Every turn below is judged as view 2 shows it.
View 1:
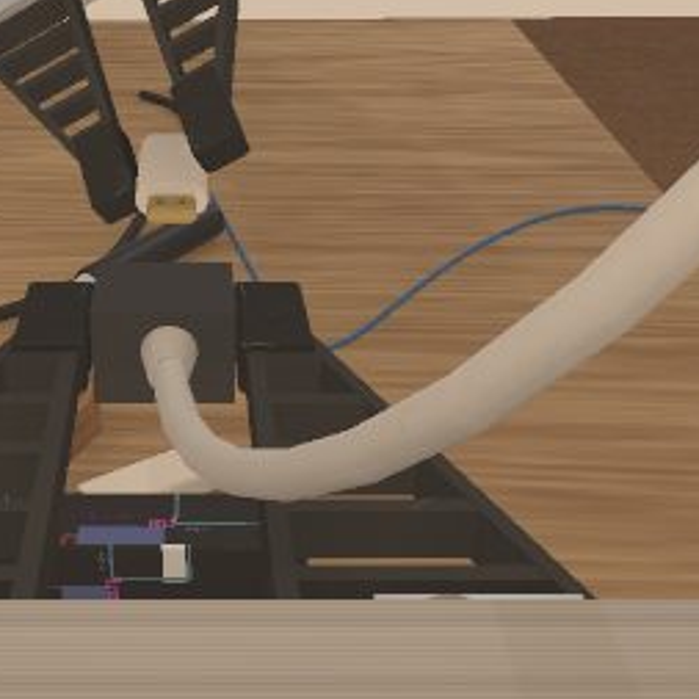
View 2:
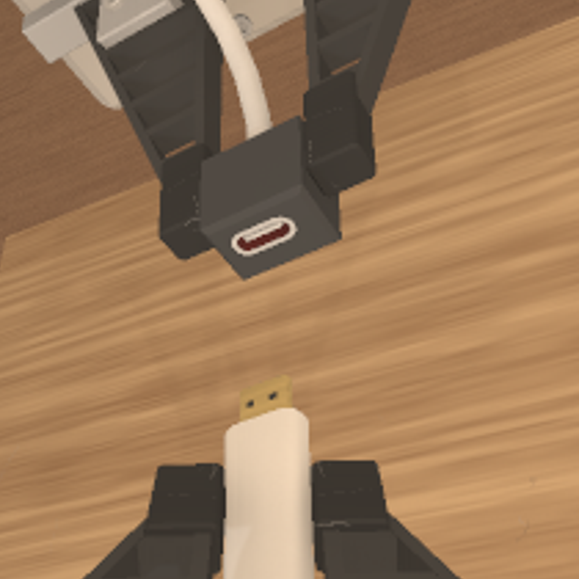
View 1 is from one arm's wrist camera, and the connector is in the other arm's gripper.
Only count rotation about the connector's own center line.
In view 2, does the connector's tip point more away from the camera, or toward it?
Away
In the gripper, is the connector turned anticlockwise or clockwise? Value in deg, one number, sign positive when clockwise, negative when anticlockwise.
-29
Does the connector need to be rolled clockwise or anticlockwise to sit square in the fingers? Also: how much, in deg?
Clockwise, 29°
